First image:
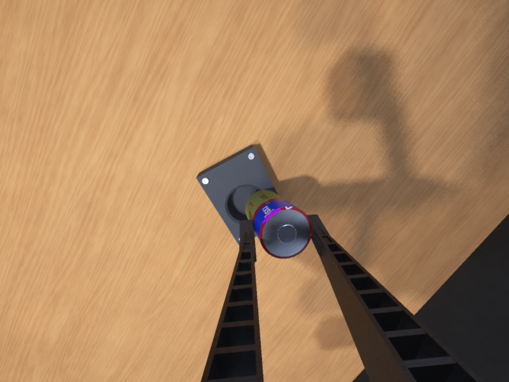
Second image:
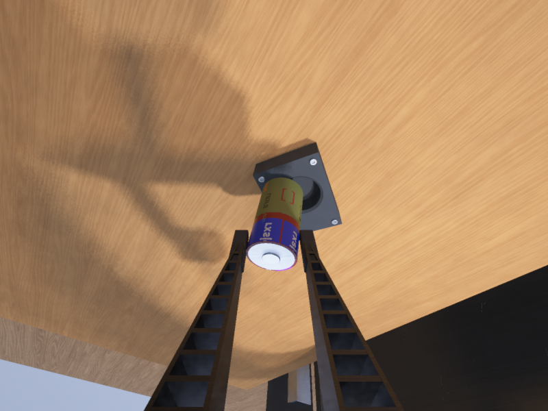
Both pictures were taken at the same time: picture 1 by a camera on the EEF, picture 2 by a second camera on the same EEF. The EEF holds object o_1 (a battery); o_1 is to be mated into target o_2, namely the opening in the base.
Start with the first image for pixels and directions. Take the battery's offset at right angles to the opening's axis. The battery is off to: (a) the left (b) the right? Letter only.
b

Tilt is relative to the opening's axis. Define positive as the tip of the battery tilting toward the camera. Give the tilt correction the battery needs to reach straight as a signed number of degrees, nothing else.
6.7

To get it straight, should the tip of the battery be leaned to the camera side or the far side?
Lean it 6.7° to the camera side.

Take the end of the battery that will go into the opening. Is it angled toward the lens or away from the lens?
Away from the lens

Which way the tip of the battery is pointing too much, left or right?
It points too much to the left.

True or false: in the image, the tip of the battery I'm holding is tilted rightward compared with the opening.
False

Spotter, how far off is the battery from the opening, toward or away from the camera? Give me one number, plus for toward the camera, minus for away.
-6.7 mm

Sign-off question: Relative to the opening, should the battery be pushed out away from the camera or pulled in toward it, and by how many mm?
In toward the camera, 6.7 mm
